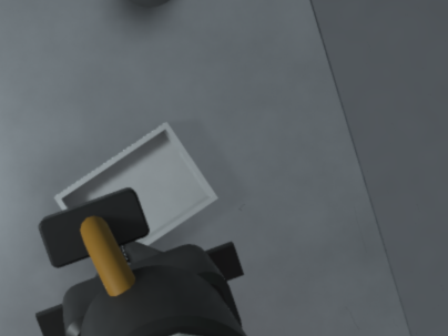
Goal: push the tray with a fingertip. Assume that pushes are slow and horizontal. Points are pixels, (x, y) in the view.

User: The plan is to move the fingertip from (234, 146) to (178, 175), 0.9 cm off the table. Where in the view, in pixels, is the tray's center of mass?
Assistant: (134, 196)

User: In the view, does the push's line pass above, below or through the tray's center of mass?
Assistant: Through it

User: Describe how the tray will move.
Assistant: It slides along with almost no turn.
